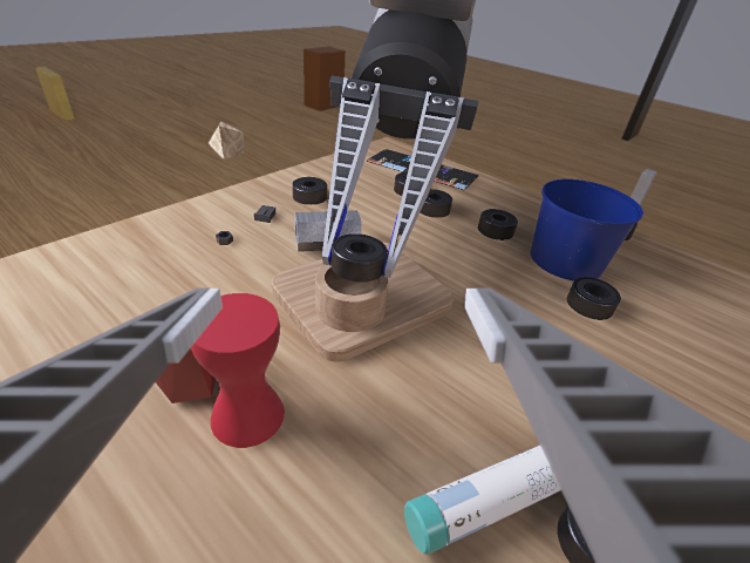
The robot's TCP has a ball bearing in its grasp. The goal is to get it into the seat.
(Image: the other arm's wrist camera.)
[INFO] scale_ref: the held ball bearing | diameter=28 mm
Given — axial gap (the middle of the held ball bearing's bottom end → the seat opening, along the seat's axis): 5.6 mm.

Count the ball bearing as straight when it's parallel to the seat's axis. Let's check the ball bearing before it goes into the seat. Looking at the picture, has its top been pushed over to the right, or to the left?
Right
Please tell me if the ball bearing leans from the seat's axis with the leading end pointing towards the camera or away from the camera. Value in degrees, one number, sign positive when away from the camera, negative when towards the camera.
-2.2
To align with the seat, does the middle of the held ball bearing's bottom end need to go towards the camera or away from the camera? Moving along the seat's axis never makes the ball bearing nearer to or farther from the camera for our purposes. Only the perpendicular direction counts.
Towards
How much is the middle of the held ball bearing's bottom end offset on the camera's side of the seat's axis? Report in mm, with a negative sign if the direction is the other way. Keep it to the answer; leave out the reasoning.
-2.6
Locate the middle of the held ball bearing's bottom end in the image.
(357, 266)
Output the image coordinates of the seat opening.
(352, 277)
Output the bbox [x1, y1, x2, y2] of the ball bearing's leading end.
[330, 251, 384, 282]
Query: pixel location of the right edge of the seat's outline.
(380, 279)
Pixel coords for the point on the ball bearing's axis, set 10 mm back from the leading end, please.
(359, 249)
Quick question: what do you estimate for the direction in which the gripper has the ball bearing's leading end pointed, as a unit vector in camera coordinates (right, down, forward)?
[-0.13, 0.81, 0.57]
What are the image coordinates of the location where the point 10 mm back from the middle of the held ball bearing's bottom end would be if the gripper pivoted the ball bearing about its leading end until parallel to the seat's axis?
(358, 250)
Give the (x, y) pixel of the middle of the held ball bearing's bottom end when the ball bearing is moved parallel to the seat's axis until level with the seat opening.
(357, 275)
